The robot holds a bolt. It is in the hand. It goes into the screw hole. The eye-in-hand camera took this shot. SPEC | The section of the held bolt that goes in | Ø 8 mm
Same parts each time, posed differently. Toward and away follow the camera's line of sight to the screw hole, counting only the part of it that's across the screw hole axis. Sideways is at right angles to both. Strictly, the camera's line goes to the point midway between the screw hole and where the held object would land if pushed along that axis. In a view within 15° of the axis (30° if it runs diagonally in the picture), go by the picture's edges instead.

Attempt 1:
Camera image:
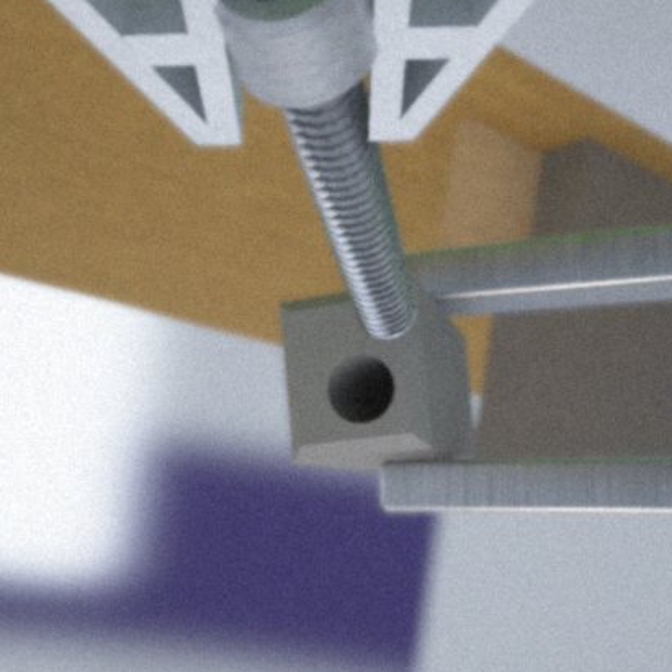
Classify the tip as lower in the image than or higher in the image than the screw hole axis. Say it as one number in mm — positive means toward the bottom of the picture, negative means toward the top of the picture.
-10.3

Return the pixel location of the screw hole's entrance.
(360,389)

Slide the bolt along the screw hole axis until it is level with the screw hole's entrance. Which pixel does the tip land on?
(392,318)

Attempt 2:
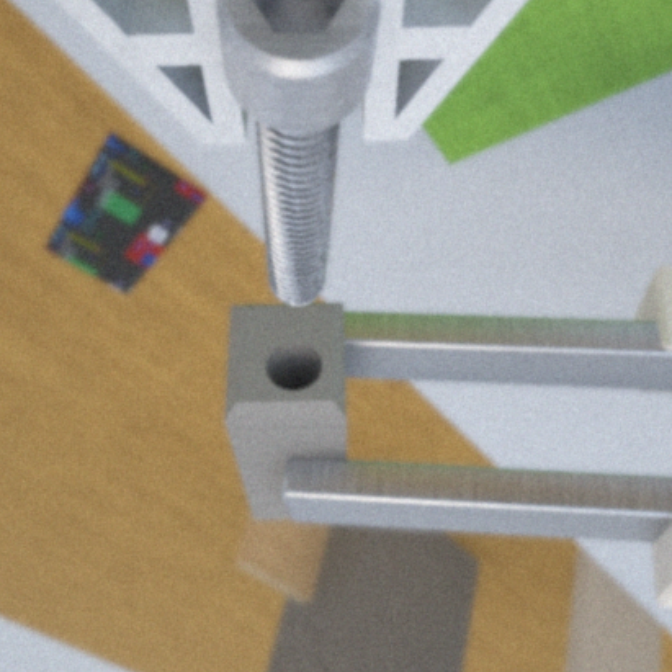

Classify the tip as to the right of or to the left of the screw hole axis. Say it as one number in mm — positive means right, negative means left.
1.9

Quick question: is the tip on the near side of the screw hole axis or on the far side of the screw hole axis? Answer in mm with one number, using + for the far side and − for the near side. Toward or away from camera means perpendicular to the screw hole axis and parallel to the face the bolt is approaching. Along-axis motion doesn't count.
-3.6

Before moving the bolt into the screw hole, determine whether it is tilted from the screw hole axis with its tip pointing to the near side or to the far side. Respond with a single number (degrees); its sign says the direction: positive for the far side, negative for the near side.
15

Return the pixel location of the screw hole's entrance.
(294,366)

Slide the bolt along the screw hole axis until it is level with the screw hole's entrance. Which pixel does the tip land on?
(307,383)

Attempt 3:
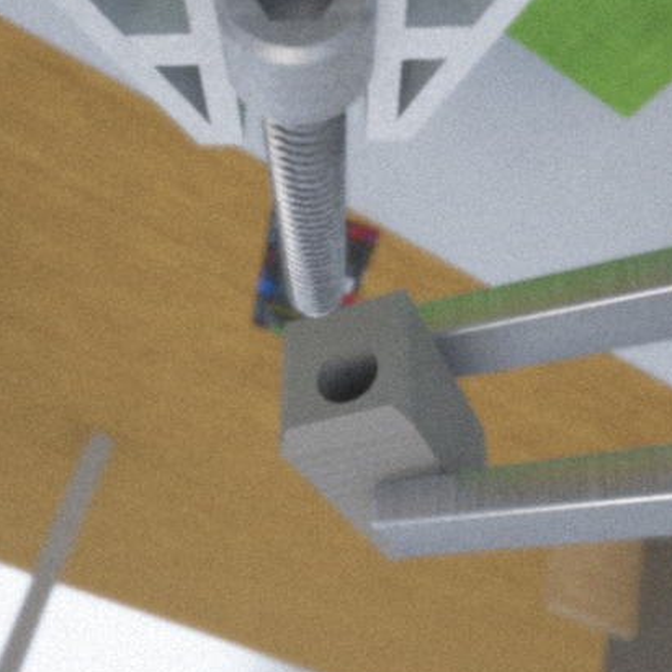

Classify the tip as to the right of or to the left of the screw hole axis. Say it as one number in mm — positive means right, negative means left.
3.3

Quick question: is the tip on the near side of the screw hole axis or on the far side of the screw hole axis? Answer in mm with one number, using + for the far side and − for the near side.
5.7

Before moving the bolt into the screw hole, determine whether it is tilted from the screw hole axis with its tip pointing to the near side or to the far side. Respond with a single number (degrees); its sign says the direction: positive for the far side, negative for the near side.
25

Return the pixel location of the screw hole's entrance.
(346,374)

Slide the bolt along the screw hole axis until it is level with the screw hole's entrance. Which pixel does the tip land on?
(348,336)

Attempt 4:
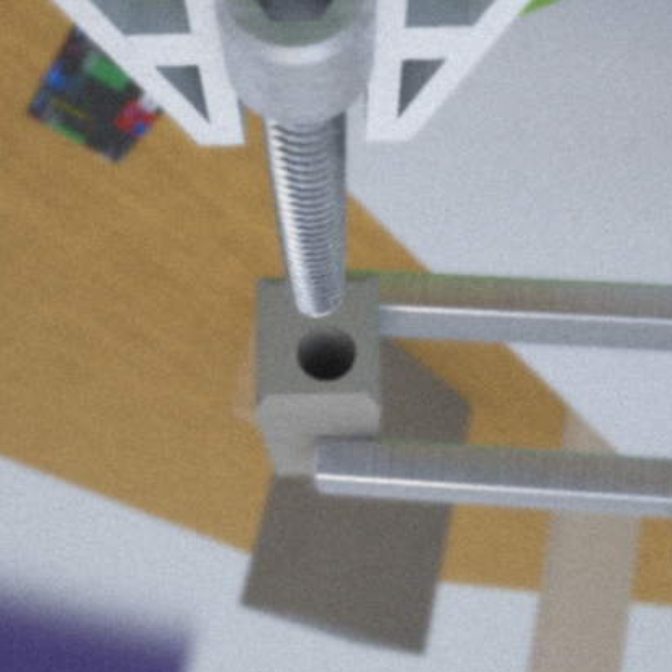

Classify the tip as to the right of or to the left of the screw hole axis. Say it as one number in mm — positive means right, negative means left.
-1.0

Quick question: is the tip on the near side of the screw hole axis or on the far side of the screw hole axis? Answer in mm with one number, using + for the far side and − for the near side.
0.9

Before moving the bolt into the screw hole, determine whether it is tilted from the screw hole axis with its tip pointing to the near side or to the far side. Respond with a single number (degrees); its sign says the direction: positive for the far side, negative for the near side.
0

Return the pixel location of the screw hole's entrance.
(326,353)

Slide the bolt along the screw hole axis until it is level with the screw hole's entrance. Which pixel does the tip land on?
(319,348)

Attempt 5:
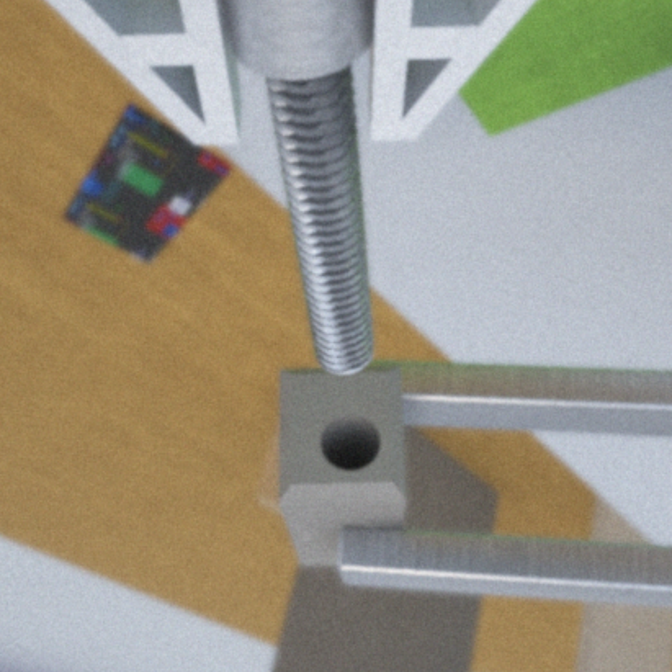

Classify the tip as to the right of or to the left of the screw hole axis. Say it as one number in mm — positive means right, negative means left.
0.0

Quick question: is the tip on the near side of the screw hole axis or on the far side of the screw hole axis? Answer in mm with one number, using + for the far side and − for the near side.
2.7

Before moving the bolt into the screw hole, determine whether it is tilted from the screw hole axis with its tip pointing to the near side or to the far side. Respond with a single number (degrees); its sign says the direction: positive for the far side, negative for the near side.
-10

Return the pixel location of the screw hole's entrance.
(350,442)

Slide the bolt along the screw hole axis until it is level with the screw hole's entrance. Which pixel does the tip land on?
(349,426)

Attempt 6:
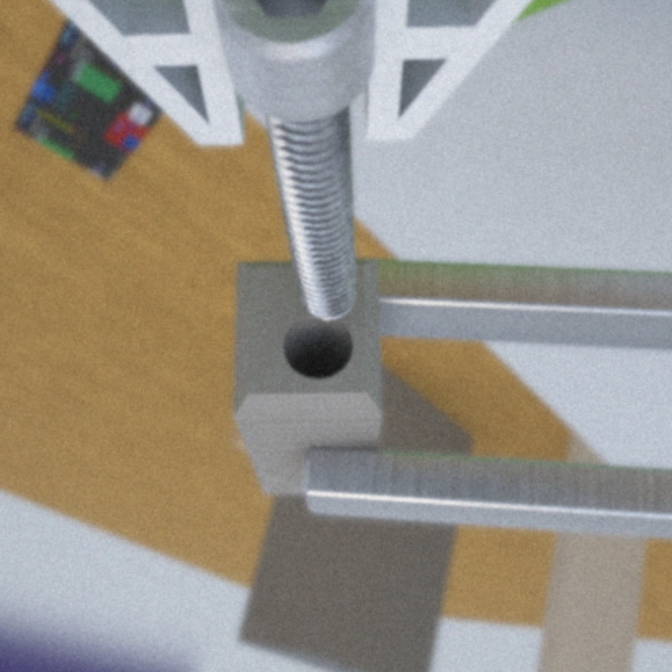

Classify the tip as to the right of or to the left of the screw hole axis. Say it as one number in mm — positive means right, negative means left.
1.7

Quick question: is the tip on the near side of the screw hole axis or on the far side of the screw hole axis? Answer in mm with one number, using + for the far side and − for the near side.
6.3

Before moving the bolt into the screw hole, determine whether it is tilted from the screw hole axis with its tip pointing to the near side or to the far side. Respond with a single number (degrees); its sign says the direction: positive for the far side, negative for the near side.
1

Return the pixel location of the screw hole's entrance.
(318,346)

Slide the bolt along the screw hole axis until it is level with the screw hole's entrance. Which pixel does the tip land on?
(328,304)

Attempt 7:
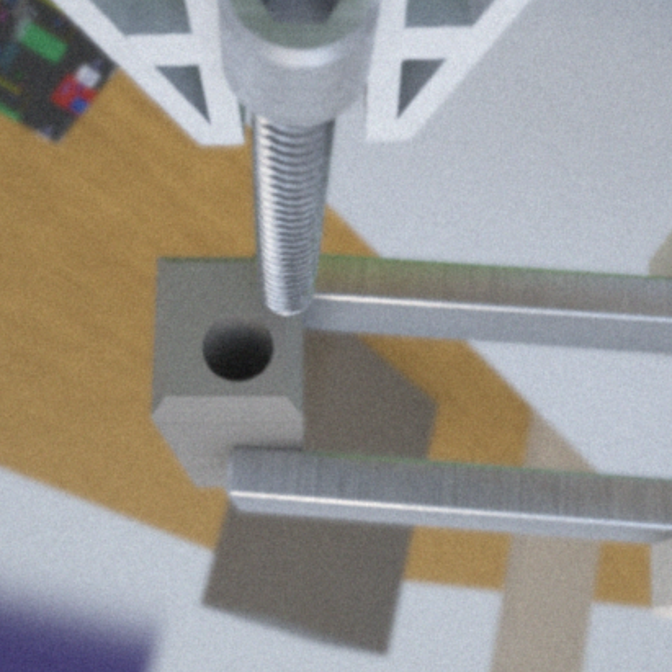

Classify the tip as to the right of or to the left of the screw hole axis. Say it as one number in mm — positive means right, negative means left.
7.4

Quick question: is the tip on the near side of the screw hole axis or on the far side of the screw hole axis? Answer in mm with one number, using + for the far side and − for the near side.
7.4

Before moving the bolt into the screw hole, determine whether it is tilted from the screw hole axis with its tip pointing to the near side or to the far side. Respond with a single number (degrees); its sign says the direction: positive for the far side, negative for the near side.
1

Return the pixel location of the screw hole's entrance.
(238,347)

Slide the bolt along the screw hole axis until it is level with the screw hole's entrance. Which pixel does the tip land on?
(285,290)

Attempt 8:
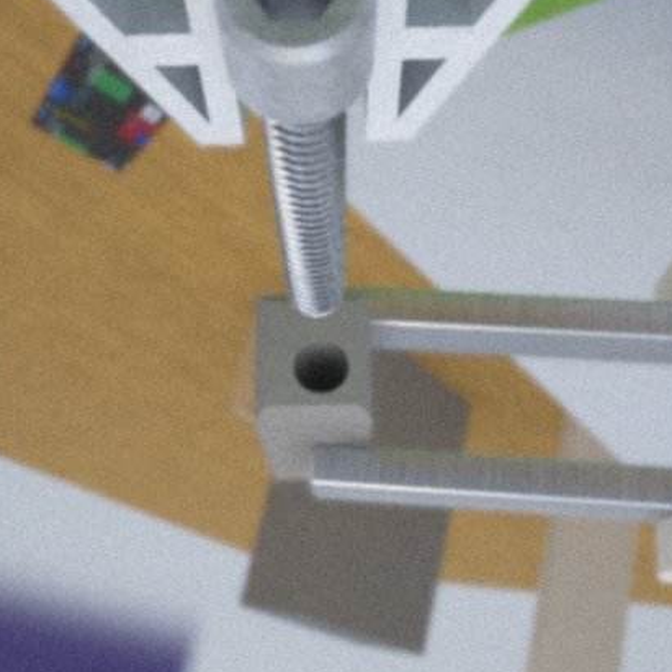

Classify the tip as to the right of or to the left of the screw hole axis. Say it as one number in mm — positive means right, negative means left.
0.0

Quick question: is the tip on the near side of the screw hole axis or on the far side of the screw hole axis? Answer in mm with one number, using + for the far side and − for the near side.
0.0

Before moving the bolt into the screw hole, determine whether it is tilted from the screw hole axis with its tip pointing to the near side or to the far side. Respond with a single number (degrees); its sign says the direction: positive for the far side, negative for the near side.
0

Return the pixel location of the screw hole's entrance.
(321,367)

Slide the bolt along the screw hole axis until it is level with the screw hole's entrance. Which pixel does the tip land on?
(321,367)
